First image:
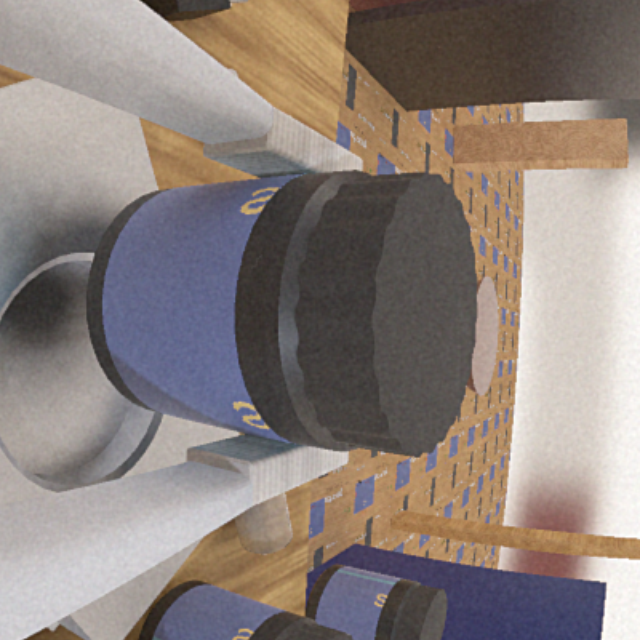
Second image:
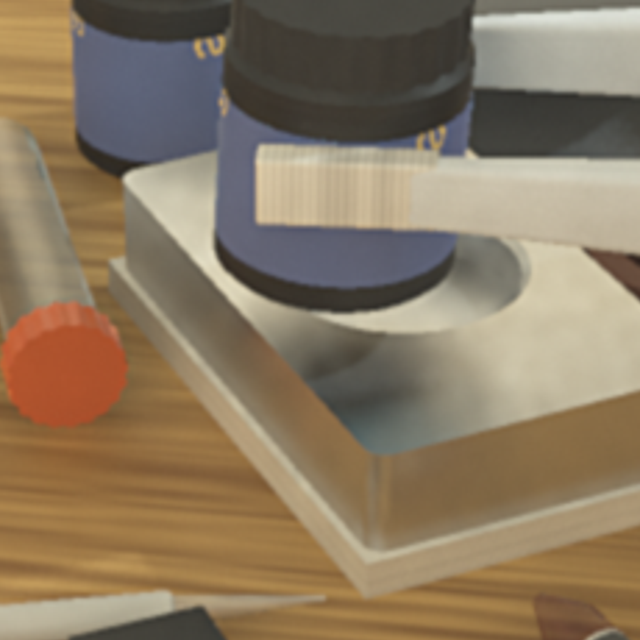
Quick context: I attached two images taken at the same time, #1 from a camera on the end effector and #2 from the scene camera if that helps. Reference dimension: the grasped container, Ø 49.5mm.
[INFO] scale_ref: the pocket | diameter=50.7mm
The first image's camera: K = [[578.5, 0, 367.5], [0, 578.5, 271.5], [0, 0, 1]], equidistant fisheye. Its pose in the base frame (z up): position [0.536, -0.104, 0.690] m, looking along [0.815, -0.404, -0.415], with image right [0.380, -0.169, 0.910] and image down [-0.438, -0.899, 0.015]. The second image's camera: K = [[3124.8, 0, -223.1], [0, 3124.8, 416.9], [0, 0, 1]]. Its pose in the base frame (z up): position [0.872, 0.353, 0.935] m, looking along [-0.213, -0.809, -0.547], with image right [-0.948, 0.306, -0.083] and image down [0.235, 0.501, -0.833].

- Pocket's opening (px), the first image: [89, 375]
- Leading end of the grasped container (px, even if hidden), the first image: [171, 300]
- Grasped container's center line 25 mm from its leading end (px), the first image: [257, 306]
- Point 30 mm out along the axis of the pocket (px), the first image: [186, 396]
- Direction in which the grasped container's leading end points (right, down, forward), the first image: [-0.89, -0.01, 0.46]
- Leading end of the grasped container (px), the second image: [332, 255]
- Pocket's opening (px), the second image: [401, 265]
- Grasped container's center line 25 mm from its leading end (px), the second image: [341, 149]
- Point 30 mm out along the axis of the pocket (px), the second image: [405, 141]
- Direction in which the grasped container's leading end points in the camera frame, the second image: [0.03, 0.83, 0.56]
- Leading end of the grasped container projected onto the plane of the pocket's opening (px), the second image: [331, 305]
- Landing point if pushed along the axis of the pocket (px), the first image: [134, 298]
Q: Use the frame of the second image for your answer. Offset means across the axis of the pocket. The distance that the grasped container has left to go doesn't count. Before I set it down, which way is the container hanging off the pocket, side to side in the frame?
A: Left
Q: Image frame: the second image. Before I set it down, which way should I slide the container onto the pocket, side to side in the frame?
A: Right
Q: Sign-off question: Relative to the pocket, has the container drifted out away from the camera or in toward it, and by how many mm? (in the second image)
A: In toward the camera, 16.9 mm
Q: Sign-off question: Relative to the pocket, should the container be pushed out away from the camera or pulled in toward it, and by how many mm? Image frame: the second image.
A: Out away from the camera, 16.9 mm
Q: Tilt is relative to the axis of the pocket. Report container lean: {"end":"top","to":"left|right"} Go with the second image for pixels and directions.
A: {"end":"top","to":"right"}
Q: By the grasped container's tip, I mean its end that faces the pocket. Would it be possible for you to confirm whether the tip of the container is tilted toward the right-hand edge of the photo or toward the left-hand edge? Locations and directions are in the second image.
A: It is tilted toward the left-hand edge.
